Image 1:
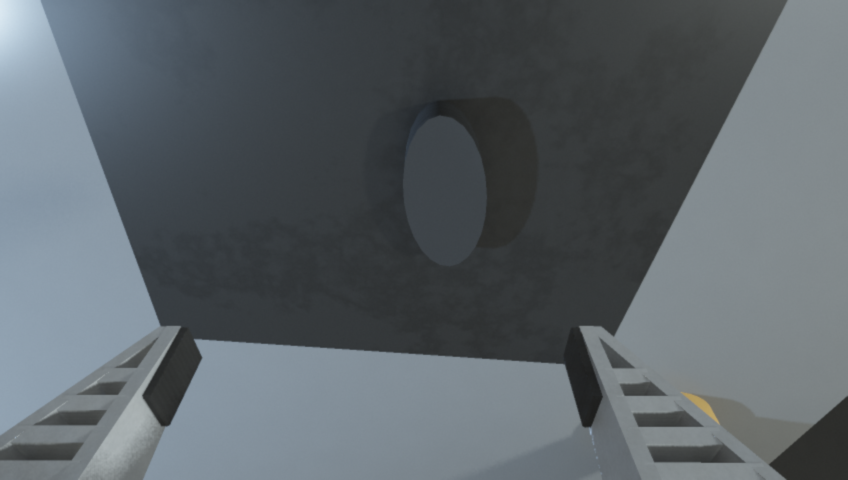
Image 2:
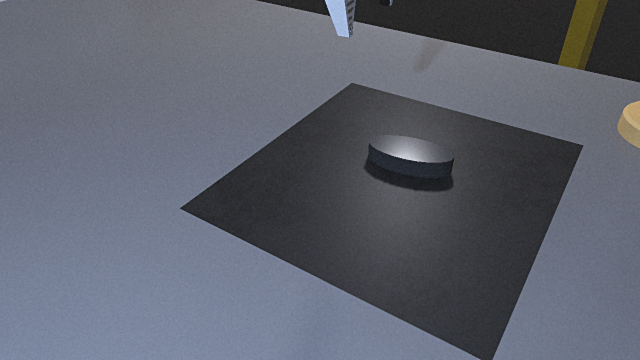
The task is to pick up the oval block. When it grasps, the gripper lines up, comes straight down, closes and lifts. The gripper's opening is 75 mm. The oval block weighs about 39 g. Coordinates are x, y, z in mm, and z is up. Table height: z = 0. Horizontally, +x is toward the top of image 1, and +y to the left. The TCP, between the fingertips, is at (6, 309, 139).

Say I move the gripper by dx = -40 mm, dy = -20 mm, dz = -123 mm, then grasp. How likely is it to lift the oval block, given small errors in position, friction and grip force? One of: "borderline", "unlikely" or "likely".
borderline

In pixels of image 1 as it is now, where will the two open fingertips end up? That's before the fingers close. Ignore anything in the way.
(369, 193) and (529, 192)

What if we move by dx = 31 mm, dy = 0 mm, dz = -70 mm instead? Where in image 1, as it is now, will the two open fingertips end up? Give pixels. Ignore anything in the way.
(262, 78) and (527, 76)

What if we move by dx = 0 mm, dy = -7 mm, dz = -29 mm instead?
(268, 252) and (564, 251)
